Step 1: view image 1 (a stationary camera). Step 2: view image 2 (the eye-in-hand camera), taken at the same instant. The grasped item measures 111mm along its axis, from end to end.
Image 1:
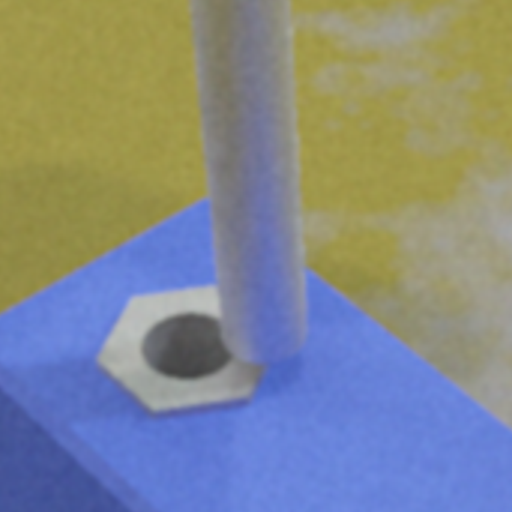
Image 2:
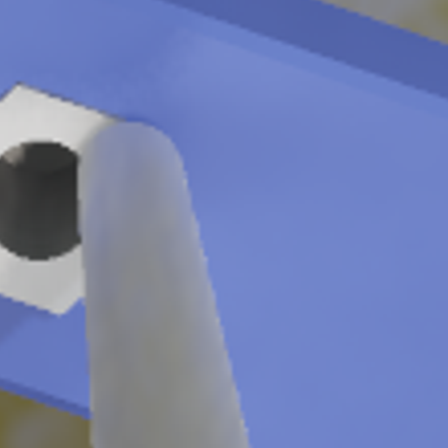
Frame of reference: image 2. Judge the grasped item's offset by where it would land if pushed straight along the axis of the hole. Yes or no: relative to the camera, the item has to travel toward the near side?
No
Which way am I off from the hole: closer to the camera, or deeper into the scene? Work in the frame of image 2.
Closer to the camera.
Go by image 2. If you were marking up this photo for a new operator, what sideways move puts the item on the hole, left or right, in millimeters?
Left, 7 mm
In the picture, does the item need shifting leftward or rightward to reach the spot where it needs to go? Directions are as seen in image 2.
It needs shifting leftward.
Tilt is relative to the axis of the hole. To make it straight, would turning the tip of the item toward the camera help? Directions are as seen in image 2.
No
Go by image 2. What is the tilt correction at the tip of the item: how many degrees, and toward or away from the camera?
2° away from the camera
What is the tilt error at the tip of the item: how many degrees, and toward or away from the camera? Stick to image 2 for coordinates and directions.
2° toward the camera
